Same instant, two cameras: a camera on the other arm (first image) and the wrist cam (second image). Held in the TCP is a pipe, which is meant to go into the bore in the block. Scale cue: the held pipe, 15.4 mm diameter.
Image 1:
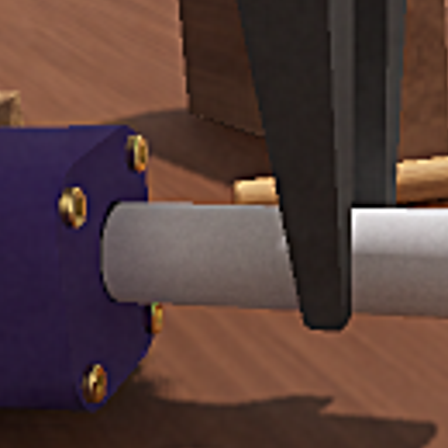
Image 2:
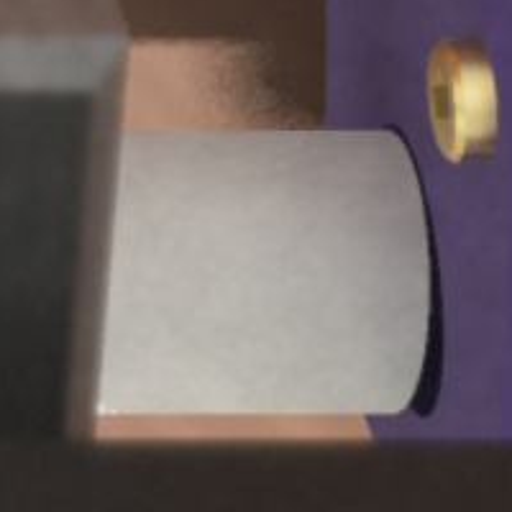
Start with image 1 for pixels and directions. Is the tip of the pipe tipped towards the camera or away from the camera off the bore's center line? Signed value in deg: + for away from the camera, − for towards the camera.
5.8
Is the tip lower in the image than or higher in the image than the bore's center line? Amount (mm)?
0.0 mm
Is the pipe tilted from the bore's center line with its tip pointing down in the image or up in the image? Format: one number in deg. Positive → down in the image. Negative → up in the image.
-1.5
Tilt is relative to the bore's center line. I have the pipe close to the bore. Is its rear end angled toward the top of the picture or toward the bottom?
Bottom
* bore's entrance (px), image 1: (117, 252)
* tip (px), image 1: (123, 252)
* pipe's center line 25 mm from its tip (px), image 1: (273, 258)
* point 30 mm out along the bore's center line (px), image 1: (305, 253)
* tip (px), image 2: (387, 270)
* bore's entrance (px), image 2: (405, 269)
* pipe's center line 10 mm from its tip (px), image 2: (205, 270)
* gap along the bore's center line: 1.0 mm
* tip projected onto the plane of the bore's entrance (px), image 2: (405, 269)
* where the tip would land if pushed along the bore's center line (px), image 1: (117, 252)
